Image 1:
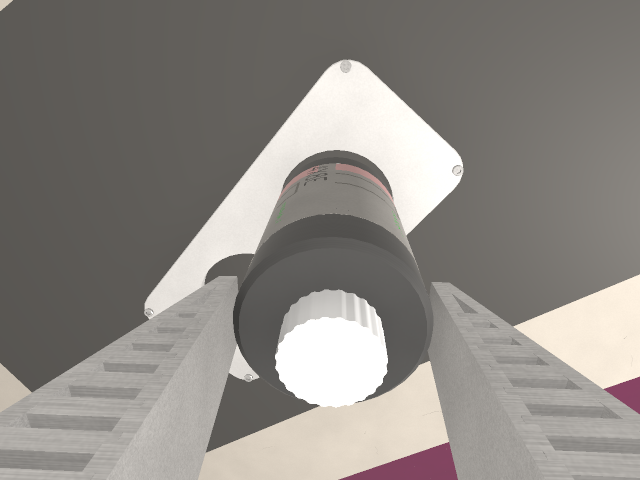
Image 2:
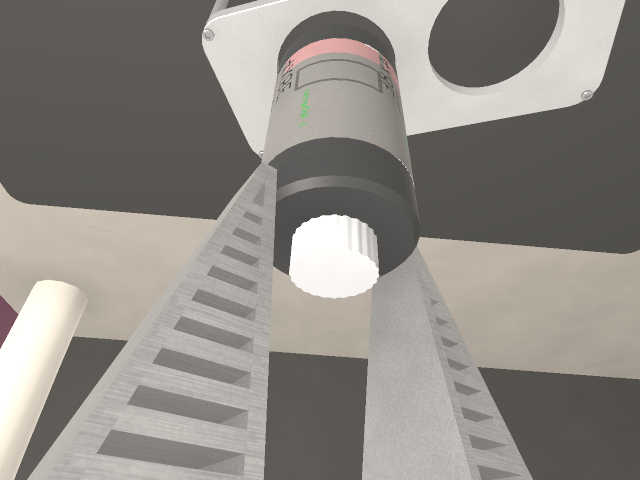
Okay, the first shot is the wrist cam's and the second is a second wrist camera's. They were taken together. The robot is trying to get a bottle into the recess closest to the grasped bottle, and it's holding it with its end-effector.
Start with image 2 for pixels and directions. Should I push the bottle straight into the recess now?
Yes. It's lined up and straight, so guide it straight in.
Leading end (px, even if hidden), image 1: (335,213)
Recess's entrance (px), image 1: (336,207)
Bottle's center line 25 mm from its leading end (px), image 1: (334,234)
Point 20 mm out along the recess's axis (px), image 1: (335,222)
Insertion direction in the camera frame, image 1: [0.04, -0.40, 0.91]
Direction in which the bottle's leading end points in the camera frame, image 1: [0.04, -0.40, 0.92]
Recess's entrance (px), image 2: (336,72)
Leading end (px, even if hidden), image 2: (336,82)
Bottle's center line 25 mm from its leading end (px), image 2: (336,116)
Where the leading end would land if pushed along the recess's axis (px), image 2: (337,73)
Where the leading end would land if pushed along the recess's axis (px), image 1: (335,207)
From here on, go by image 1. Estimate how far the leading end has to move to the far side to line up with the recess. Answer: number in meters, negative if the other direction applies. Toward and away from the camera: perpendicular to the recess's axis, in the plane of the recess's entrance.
-0.0002
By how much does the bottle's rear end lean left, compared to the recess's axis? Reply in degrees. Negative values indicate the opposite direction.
0
